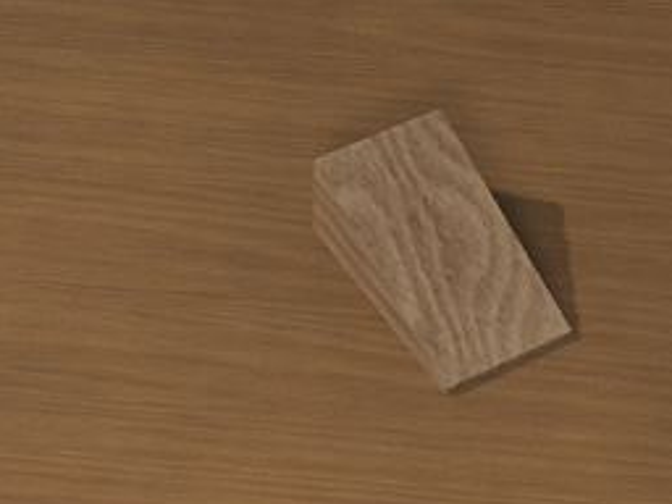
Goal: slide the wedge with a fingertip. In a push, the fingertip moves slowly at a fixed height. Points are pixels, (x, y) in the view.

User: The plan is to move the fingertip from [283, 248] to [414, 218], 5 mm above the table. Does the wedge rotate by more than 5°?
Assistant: Yes.
